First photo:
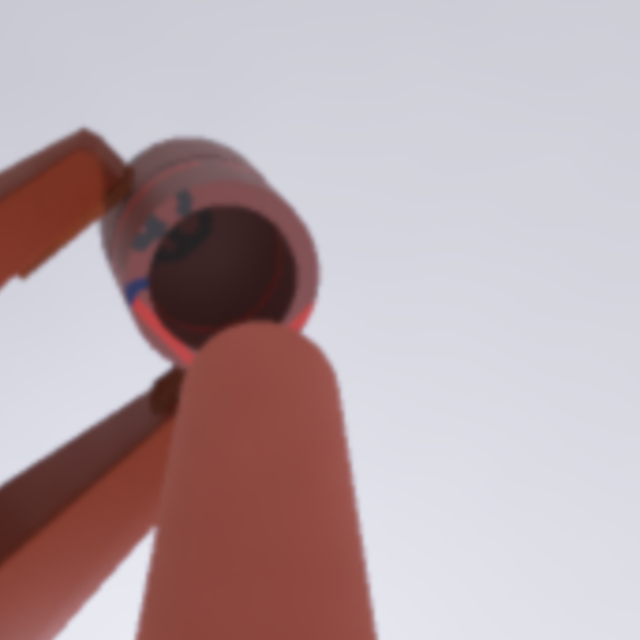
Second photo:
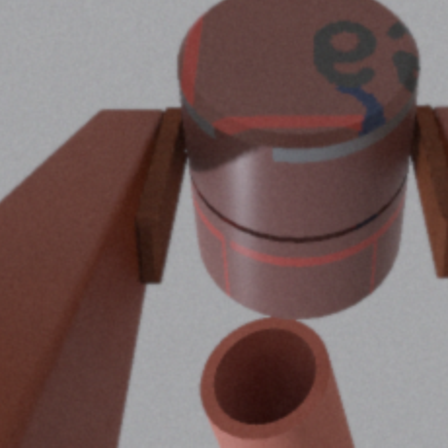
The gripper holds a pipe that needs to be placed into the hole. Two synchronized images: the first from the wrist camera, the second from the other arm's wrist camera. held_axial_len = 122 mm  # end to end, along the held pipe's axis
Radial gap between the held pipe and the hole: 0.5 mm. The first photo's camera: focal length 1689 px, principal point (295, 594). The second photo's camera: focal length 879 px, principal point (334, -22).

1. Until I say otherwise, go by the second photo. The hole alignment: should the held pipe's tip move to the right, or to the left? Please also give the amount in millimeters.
right, 5 mm

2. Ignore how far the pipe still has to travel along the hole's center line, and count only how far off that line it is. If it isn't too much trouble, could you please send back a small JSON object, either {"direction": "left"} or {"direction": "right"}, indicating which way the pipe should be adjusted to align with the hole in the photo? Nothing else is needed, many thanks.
{"direction": "right"}

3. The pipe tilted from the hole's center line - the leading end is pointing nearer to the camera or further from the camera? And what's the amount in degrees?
further, 6°

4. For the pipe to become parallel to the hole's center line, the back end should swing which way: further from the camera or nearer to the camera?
further

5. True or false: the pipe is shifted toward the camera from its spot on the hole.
True
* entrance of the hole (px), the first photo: (223, 280)
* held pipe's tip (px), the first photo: (260, 401)
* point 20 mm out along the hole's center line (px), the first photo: (253, 326)
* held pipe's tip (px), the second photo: (264, 374)
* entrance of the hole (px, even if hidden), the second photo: (299, 226)
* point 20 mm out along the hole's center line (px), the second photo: (300, 316)
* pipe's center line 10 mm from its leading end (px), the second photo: (279, 415)
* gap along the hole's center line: 26 mm
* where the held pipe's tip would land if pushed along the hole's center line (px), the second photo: (258, 261)
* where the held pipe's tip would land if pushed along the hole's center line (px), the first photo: (220, 333)

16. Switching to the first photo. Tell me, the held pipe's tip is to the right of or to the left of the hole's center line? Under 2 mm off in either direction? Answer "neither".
neither

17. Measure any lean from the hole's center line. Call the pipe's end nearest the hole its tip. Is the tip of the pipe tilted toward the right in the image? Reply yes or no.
yes

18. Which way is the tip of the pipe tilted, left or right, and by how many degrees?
Right, 11 degrees
